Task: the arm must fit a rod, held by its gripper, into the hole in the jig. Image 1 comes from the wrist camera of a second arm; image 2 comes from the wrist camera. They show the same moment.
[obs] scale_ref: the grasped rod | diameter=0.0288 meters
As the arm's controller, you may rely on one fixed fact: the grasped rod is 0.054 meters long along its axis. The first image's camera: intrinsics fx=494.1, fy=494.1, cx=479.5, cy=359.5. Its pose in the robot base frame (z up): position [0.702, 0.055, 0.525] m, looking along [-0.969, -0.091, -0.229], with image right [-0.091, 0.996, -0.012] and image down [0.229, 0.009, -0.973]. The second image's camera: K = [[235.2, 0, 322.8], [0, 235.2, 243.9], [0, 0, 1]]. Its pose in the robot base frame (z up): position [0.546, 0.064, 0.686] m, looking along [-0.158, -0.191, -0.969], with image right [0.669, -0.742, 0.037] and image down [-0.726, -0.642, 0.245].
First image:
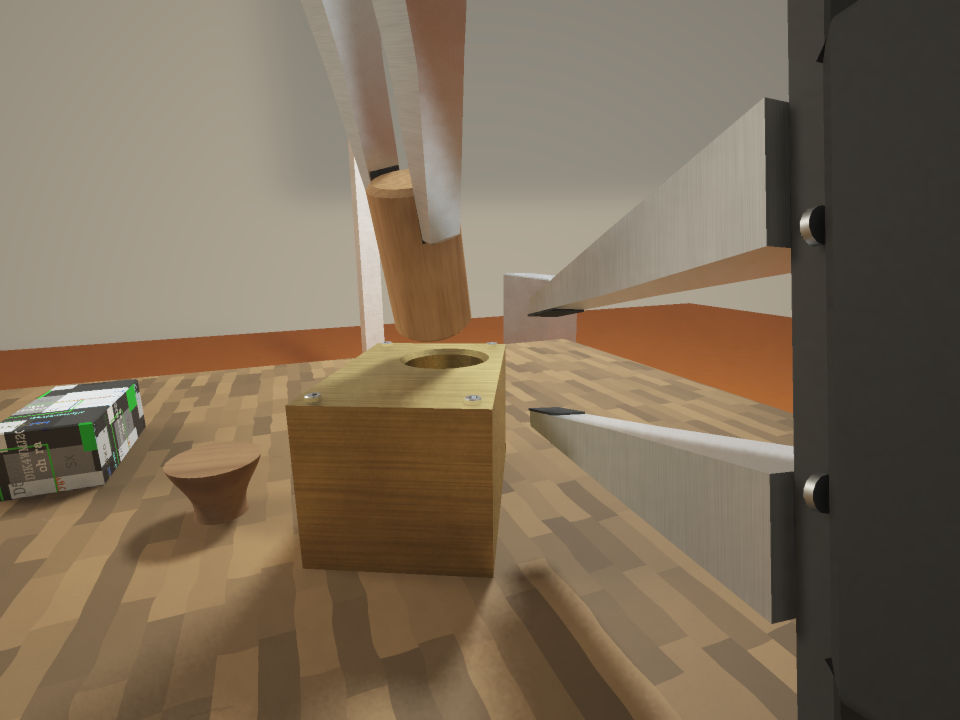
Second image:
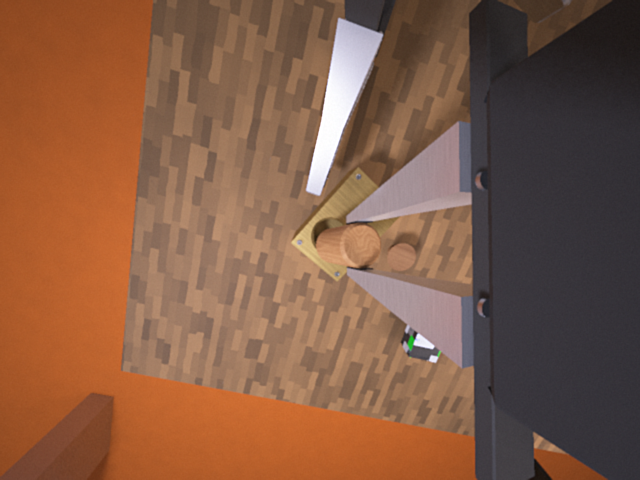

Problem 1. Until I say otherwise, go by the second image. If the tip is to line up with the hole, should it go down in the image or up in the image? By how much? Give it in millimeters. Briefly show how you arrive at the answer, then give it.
Tip at [331, 245], hole at [330, 236]
Gap along the axis ≈ 12.2 mm
Pushed straight in, it lands at [330, 242]
Its miss has a component of 6.0 px down in the image
Scale that way ≈ 1.1 px/mm
Offset = 6.0 / 1.1 = 5.5 mm
Answer: up, 5.5 mm

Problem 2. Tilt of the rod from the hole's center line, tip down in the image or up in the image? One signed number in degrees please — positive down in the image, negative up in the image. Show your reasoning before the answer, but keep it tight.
Tip at [331, 245]
50 mm back along its center line: [359, 245]
If it were straight, that would be at [337, 265]
The difference has a component of 18.3 px up in the image
At about 1.51 px/mm, that's 18.3 / 1.51 = 12.1 mm
Its back end leans asin(12.1 / 50) = 14° that way, so its tip points down in the image
Answer: 14

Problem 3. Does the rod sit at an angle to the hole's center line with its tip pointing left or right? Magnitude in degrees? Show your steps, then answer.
Tip at [331, 245]
50 mm back along its center line: [359, 245]
If it were straight, that would be at [337, 265]
The difference has a component of 22.3 px right
At about 1.57 px/mm, that's 22.3 / 1.57 = 14.2 mm
Its back end leans asin(14.2 / 50) = 16° that way, so its tip points left
Answer: left, 16 deg

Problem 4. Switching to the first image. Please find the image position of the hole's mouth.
[444, 357]

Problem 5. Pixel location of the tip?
[434, 324]

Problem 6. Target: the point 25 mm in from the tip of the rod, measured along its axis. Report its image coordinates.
[423, 263]

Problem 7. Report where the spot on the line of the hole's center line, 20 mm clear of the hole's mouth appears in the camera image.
[442, 304]

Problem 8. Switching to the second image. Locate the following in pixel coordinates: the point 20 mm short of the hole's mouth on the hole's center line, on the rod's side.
[331, 241]

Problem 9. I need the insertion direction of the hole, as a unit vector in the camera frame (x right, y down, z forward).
[-0.04, -0.25, 0.97]

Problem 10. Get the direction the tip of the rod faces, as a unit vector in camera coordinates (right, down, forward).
[-0.32, 0.01, 0.95]

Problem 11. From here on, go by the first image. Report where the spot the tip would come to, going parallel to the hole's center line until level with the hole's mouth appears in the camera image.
[435, 355]
